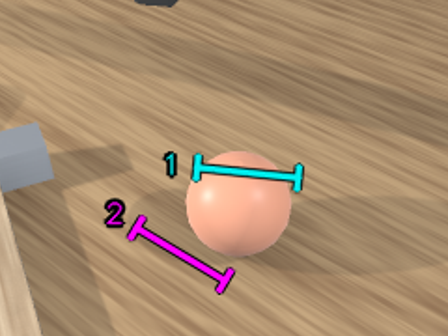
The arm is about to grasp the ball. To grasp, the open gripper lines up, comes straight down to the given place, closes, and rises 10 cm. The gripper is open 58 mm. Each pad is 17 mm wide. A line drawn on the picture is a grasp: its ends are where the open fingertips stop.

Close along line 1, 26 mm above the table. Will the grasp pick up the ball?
No
